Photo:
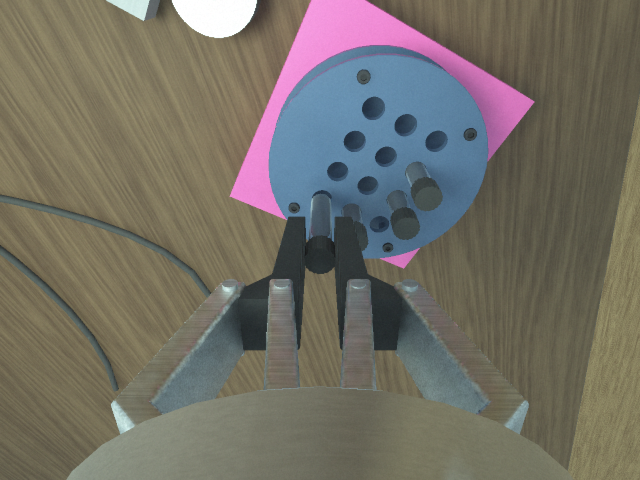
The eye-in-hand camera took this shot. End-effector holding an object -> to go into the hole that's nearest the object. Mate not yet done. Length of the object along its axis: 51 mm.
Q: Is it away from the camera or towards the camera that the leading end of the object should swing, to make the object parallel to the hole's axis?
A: towards
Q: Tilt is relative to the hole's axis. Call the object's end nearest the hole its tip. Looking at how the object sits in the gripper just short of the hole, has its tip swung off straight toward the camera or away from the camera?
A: Its tip has swung 2.1° away from the camera.
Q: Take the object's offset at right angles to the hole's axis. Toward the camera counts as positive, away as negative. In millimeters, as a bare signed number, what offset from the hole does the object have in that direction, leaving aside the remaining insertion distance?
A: 3.4
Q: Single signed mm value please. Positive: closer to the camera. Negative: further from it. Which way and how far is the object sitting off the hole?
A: 3.4
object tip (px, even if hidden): (321, 201)
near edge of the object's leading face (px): (321, 193)
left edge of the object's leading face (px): (312, 201)
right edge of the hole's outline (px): (332, 199)
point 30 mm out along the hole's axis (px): (322, 230)
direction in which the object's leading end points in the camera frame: [0.01, -0.54, 0.84]
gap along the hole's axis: 8.9 mm
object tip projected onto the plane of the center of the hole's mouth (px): (321, 193)
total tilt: 2.2°
